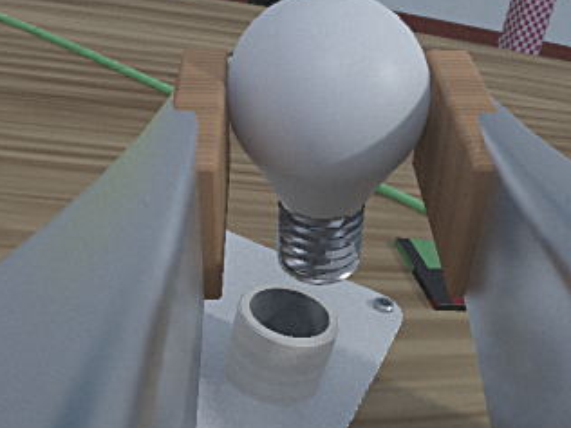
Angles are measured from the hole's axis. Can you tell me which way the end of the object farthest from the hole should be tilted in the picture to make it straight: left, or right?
Right

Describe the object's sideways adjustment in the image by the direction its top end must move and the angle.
Right, 9.8°

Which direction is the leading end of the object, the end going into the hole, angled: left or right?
right

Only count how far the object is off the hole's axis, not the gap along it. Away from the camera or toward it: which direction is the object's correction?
Away from the camera.

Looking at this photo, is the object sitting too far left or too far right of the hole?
It's sitting too far right.

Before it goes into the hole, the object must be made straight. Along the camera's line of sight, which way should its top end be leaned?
Away from the camera
